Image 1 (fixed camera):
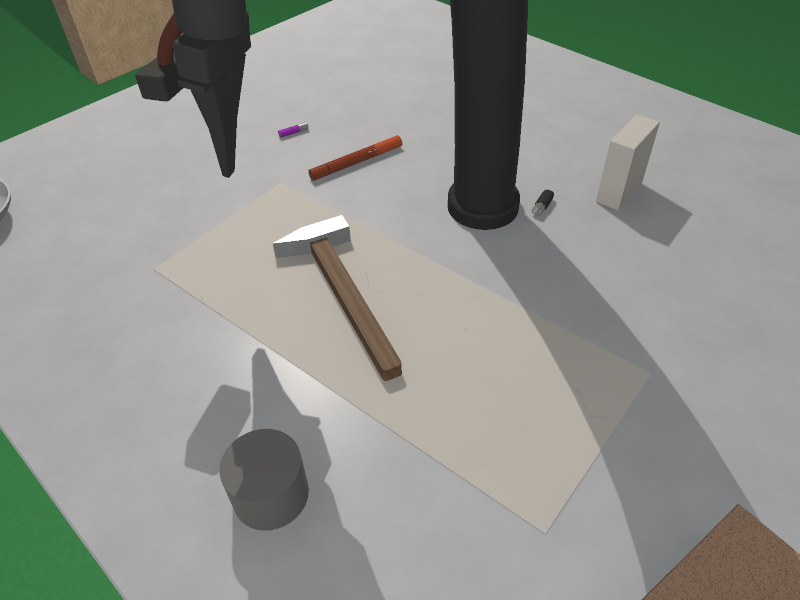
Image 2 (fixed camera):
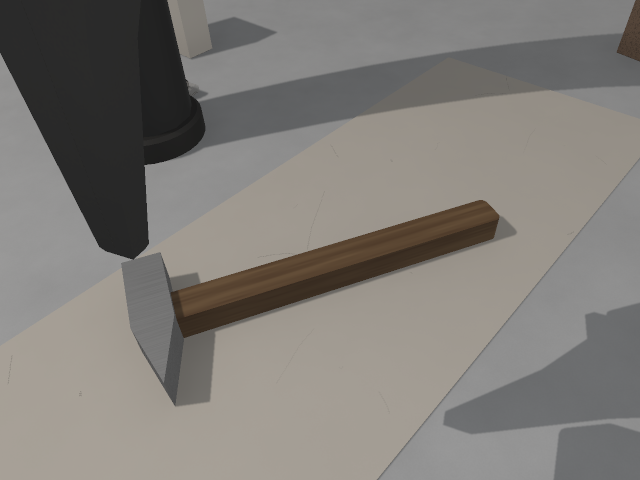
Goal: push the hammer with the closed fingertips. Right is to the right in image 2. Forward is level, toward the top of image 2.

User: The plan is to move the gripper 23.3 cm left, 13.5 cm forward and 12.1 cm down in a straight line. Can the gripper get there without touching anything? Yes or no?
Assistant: Yes
